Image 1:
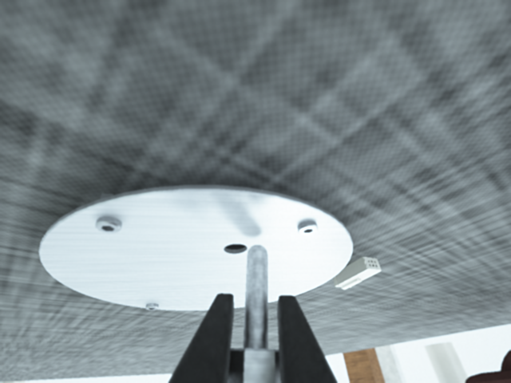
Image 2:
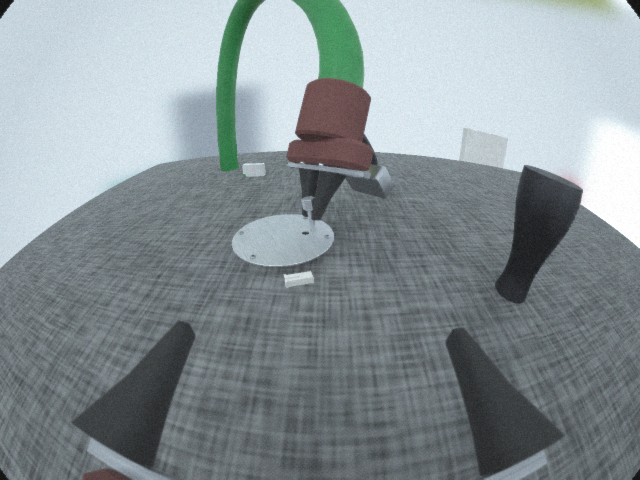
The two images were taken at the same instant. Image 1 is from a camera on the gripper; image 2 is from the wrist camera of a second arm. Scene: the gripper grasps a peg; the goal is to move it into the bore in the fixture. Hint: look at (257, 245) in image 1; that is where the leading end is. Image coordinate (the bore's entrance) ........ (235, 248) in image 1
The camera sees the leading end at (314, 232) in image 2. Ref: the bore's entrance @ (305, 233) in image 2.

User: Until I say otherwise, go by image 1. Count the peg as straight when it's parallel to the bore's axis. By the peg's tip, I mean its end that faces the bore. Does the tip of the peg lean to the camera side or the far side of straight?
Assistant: It leans to the camera side, by 6°.
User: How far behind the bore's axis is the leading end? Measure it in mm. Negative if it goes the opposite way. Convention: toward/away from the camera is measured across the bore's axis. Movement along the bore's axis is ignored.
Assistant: -6.5
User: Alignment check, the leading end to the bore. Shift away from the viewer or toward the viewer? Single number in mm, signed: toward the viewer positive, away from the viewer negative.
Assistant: -6.5
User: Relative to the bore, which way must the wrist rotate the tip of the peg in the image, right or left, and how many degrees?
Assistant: Left, 6 degrees
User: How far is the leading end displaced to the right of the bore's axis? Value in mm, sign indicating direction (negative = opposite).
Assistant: 7.5
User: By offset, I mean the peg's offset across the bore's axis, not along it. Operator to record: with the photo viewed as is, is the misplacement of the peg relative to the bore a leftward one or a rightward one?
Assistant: Rightward
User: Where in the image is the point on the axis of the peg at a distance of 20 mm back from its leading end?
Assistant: (256, 312)
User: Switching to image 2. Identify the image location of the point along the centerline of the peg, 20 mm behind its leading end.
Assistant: (311, 216)
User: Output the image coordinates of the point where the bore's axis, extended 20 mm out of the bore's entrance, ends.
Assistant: (305, 217)
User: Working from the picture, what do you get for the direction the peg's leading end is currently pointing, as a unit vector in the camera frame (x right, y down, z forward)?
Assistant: [0.14, 0.86, 0.49]
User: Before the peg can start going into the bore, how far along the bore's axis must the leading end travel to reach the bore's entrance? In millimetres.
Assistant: 2.2 mm
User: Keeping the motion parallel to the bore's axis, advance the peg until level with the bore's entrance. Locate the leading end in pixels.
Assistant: (314, 233)
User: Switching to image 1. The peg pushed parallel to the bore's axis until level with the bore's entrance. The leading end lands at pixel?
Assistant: (257, 238)
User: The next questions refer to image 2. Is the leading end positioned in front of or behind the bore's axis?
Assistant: in front
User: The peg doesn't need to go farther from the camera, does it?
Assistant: Yes, it does.
